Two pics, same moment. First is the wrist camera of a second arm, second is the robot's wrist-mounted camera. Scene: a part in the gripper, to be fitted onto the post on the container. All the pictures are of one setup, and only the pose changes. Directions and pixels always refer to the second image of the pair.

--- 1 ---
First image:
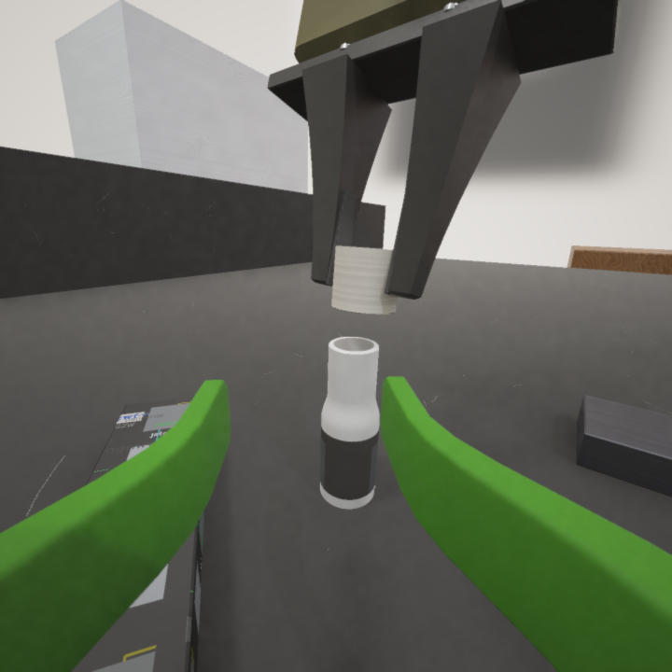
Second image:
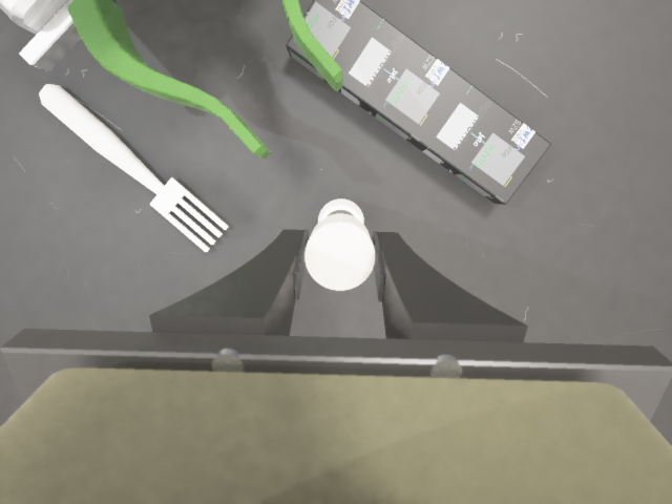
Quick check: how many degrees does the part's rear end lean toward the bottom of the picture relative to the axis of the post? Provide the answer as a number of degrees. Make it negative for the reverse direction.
+4
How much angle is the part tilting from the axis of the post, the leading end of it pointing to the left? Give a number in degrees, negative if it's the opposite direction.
0
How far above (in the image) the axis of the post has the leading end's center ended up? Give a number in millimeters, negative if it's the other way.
-4.7
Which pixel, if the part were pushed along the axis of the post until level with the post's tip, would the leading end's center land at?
(340, 239)

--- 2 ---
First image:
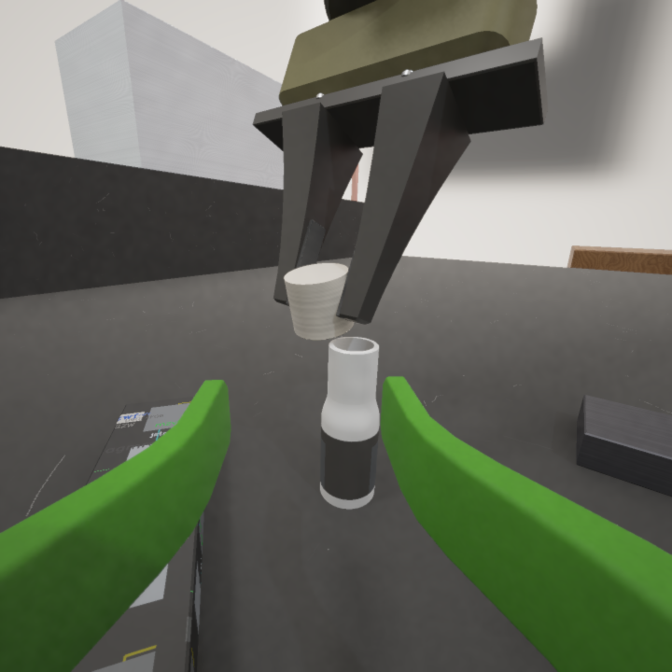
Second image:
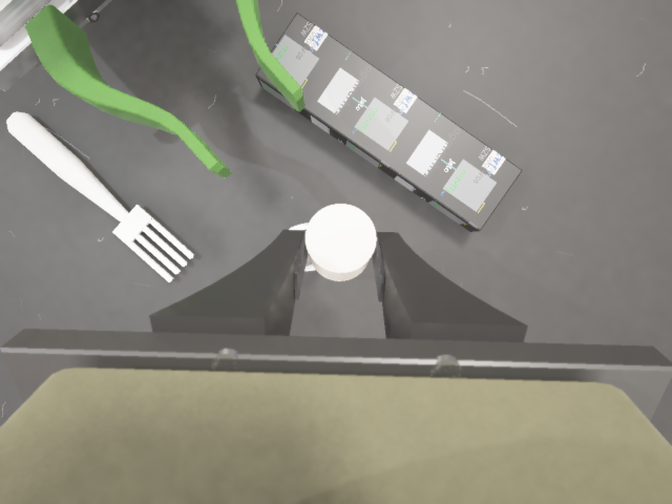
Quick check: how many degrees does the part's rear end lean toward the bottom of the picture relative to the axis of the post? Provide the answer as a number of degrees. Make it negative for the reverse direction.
-13
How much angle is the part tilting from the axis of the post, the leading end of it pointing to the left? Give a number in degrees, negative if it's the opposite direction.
+1
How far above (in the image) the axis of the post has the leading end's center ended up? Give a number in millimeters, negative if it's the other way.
-0.9
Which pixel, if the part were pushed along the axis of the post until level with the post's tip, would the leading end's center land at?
(339, 250)

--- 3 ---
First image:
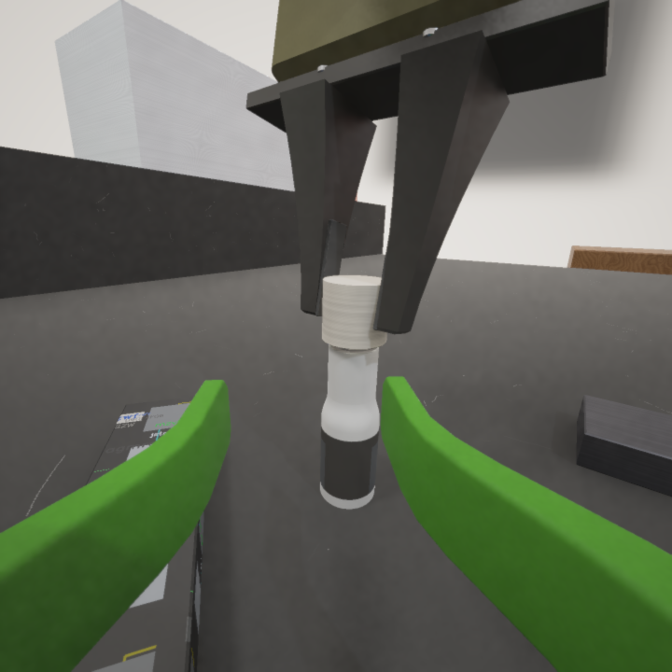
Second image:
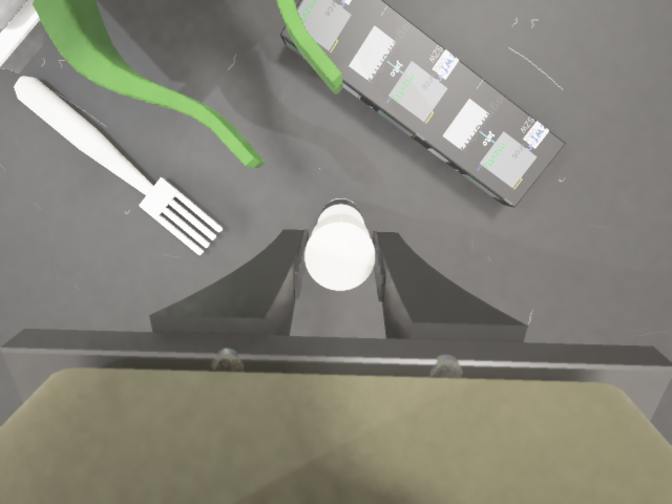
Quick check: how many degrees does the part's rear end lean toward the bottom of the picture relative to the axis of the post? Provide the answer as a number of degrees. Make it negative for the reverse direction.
0
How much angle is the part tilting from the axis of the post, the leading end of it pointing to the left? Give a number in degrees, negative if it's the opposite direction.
0
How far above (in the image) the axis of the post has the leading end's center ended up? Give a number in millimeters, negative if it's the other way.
0.0
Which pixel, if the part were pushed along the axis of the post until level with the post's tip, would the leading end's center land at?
(340, 242)

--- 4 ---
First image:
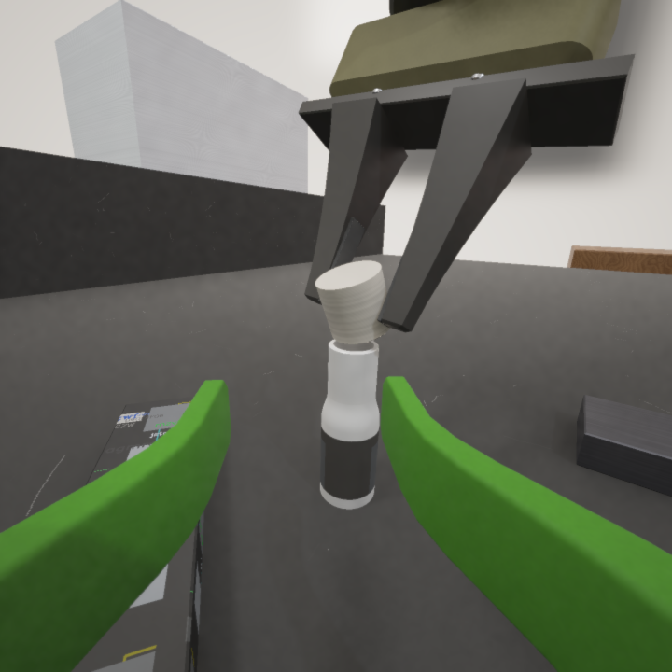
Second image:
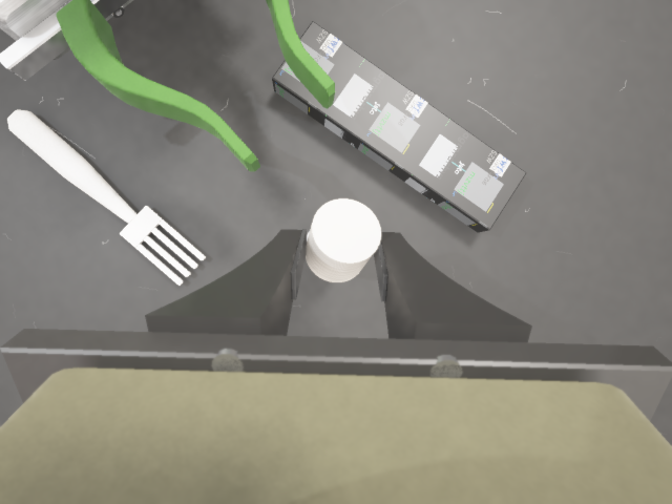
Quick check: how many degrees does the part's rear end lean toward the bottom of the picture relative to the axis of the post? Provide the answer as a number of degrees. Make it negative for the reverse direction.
-20
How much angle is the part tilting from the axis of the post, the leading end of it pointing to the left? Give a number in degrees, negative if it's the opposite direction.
+7
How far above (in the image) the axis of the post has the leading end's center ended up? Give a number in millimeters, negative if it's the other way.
-5.1
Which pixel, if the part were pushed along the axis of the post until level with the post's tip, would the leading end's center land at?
(334, 254)
